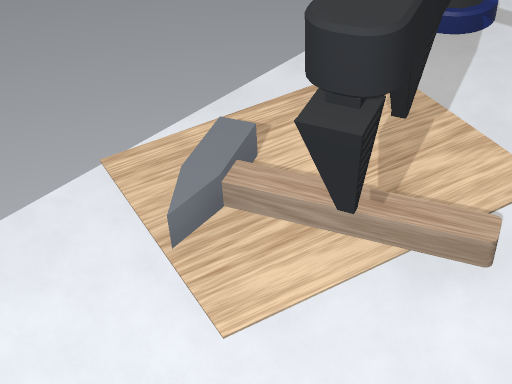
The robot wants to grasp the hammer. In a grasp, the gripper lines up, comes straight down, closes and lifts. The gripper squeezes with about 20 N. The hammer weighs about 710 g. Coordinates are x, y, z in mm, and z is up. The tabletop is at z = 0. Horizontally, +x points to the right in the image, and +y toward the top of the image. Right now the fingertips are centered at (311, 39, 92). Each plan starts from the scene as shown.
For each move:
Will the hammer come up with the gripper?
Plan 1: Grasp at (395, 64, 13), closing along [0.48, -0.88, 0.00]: No
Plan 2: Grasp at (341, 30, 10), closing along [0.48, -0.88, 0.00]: No
